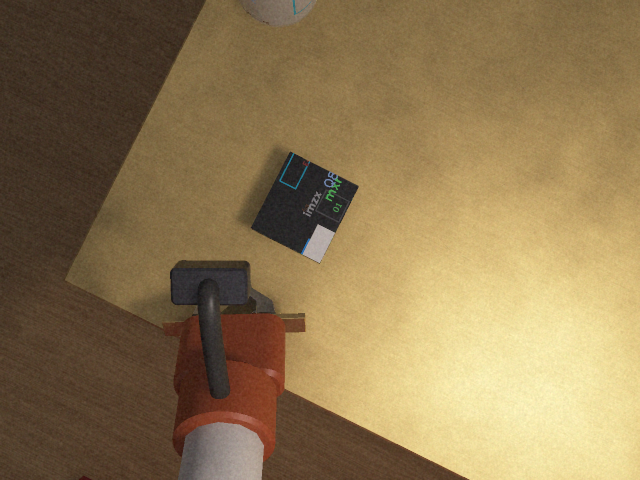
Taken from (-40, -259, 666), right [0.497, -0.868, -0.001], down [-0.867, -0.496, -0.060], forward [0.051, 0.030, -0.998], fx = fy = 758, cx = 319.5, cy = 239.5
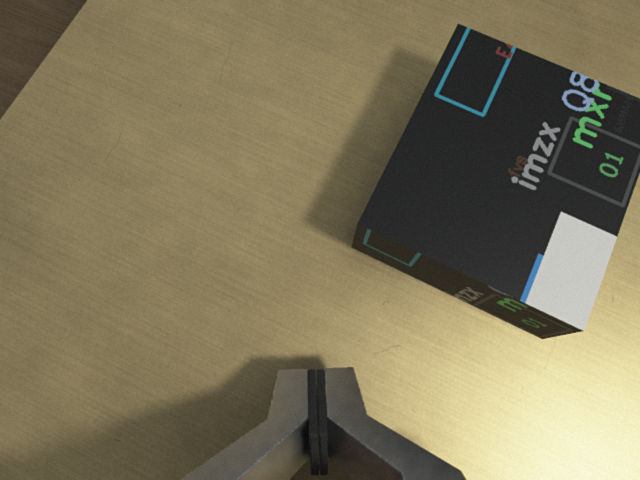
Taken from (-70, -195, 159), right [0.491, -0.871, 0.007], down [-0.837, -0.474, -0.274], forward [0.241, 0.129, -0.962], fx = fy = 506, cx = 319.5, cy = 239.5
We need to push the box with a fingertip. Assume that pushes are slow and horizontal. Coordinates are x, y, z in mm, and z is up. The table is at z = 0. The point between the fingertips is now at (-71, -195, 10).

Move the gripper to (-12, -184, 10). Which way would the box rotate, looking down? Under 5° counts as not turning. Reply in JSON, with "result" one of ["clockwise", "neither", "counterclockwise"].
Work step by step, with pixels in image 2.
The push goes from (316, 388) to (378, 199).
In image 2, it goes mostly up.
The center of mass is at (500, 180). Projected to the push's height, it's at (496, 184).
The push's line passes left of the center of mass.
Pushing up, left of the center of mass, turns it clockwise.
Answer: {"result": "clockwise"}
